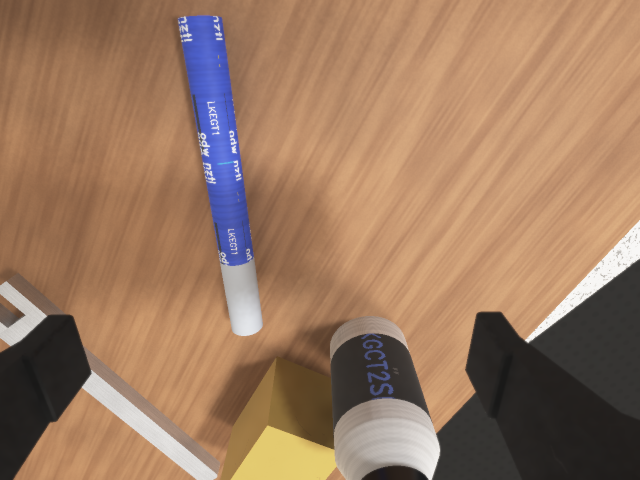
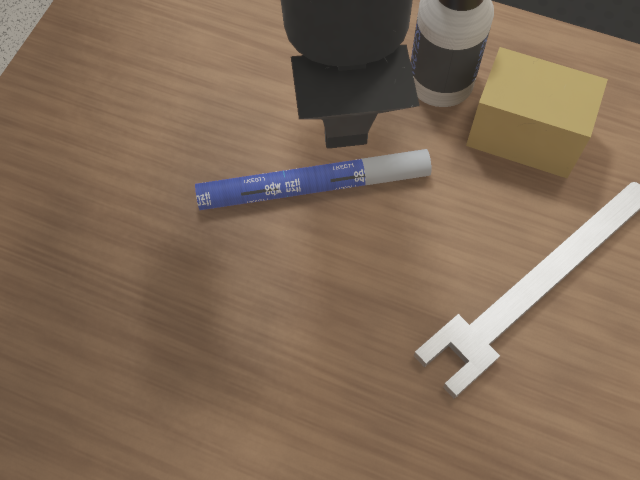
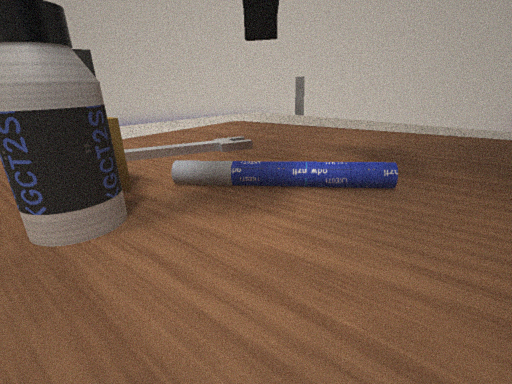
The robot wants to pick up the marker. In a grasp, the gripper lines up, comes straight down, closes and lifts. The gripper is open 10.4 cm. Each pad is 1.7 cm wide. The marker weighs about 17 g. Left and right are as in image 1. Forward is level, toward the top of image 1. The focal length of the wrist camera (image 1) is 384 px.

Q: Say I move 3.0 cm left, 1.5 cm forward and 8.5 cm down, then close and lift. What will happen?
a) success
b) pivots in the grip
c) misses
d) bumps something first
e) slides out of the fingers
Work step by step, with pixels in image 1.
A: Open fingertips: [112, 194] and [341, 193]
Their height above the table: 0.5 cm
Way in: clear.
The fingers overlap it by 1.1 cm from their tips.
Width at the pads: 1.6 cm
Once gripped, the pads press on it head-on.
Weight: about 17 g
Center of mass: [227, 198], 0.2 cm horizontally from the middle of where it's gripped
The pads can hold that.
Answer: a
